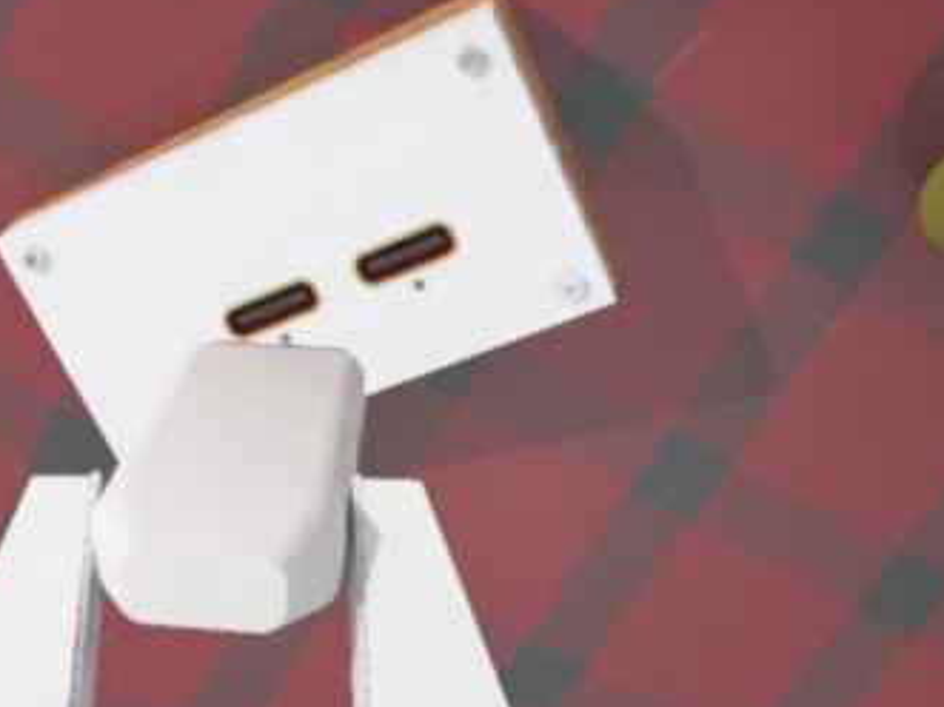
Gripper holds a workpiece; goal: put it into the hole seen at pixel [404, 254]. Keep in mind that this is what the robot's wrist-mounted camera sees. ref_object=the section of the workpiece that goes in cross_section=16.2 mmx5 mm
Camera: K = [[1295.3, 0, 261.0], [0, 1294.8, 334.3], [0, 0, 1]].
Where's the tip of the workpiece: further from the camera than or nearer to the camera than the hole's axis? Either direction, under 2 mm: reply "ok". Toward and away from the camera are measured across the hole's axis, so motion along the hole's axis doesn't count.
nearer
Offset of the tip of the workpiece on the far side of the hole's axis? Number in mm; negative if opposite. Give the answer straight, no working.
-11.7
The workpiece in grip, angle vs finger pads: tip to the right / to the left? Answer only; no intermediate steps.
right
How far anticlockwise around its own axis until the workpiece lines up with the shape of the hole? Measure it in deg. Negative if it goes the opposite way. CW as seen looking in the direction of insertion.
+27
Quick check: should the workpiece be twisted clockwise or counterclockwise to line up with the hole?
counterclockwise
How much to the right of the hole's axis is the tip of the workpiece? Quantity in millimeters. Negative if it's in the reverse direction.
-10.6
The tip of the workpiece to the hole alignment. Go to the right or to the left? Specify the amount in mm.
right, 10.6 mm
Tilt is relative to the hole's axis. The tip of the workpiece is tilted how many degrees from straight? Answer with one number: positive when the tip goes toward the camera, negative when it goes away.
-5°
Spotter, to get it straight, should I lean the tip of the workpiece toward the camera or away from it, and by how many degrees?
Toward the camera, 5°
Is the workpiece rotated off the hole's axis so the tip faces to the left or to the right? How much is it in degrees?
left, 2°
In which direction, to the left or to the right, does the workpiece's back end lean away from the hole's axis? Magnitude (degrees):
right, 2°
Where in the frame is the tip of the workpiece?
[278, 365]
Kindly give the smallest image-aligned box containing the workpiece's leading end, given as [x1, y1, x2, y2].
[203, 339, 355, 391]
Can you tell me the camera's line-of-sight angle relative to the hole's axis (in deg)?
19°
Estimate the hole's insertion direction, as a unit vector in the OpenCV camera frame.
[0.19, -0.38, 0.91]
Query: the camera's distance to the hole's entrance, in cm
21.4 cm
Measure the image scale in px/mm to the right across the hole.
6.1
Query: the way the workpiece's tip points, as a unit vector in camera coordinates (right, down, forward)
[0.13, -0.31, 0.94]
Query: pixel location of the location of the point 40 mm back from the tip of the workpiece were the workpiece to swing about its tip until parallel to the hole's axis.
[187, 573]
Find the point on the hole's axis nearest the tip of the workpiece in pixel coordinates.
[341, 490]
